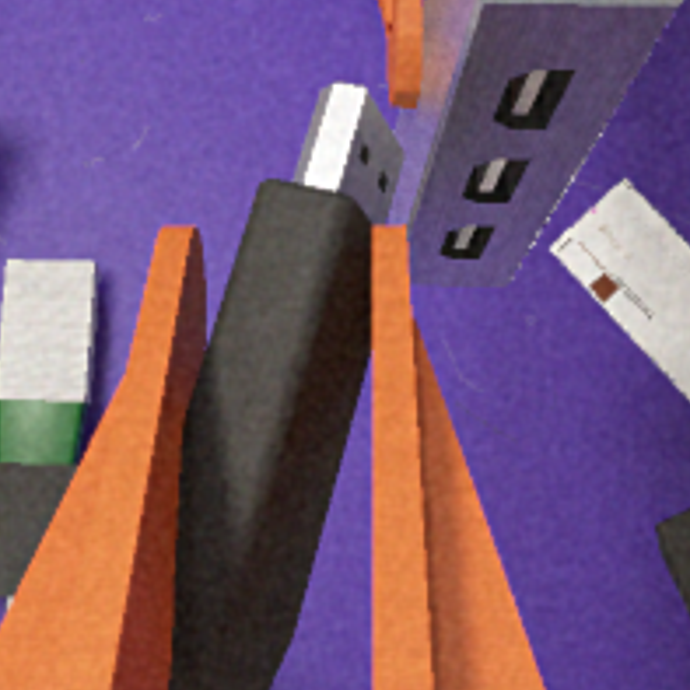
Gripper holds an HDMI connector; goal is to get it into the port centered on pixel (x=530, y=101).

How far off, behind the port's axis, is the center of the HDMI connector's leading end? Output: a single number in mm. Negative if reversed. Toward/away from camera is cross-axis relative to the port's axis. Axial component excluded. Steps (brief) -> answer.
Tip at (362,115), port at (530,101)
Gap along the axis ≈ 2.0 mm
Pushed straight in, it lands at (361,93)
Its miss has a component of 12.4 px toward the viewer
Scale that way ≈ 4.13 px/mm
Offset = 12.4 / 4.13 = 3.0 mm
Final answer: -3.0
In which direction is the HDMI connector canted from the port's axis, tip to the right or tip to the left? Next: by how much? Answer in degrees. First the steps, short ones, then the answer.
Tip at (362,115)
30 mm back along its center line: (253,482)
If it were straight, that would be at (366,500)
The difference has a component of 111.8 px to the left
At about 13.39 px/mm, that's 111.8 / 13.39 = 8.3 mm
Its tail end leans asin(8.3 / 30) = 16° that way, so its tip points to the right
Final answer: right, 16 deg
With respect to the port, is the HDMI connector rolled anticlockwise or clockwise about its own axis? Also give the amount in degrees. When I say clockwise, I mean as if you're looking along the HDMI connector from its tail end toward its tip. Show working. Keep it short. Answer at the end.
Across its tip, its midline runs from (337,110) to (387,120)
Matched to the port, that would run from (336,108) to (388,123)
So it's rolled about 18° anticlockwise
Final answer: anticlockwise, 18 deg
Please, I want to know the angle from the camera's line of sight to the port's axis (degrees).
70 deg
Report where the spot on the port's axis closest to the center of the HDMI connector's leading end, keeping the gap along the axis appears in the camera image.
(531,123)
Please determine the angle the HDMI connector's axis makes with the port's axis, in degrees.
16 deg
